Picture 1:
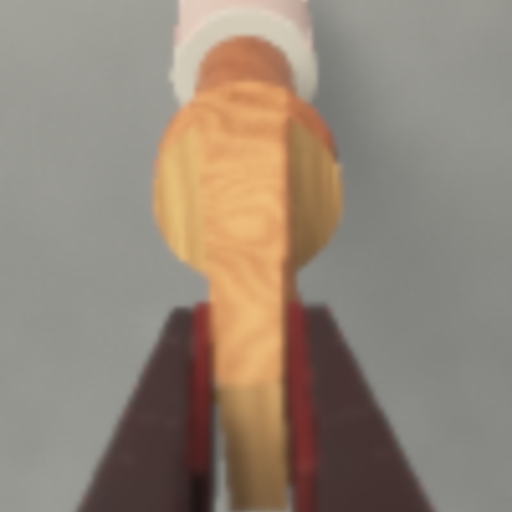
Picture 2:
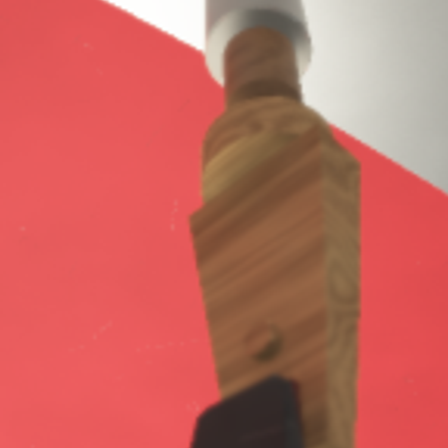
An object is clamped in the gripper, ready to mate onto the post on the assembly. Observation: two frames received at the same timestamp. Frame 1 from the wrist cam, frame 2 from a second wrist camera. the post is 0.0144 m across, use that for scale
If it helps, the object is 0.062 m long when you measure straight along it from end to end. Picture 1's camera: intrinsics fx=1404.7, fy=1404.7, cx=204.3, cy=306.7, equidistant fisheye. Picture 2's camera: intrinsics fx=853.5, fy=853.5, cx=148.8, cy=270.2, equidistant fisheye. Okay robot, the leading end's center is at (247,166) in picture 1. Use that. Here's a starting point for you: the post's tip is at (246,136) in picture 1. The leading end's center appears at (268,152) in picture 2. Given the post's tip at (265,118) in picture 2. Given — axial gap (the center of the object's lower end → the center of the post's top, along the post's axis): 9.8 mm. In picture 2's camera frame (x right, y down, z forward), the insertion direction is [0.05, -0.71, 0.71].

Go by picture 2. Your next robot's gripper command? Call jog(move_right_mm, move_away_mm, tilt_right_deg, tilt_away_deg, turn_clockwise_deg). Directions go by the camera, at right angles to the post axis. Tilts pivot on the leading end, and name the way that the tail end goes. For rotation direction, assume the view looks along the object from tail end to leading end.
jog(0.0, 0.0, 0, 0, 0)
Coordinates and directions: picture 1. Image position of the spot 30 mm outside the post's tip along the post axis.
(249,237)
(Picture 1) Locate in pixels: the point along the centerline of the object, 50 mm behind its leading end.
(252,378)
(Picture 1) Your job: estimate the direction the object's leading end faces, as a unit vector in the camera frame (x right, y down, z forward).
[0.02, -0.49, 0.87]
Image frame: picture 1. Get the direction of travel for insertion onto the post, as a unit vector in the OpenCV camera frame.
[0.02, -0.49, 0.87]
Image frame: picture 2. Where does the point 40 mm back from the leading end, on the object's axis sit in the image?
(284,333)
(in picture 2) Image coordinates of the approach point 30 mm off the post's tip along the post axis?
(276,233)
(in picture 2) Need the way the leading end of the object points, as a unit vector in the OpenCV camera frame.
[0.05, -0.71, 0.71]
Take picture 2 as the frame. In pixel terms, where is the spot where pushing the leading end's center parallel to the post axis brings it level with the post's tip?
(265,118)
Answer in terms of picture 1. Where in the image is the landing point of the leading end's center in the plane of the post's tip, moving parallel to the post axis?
(246,136)
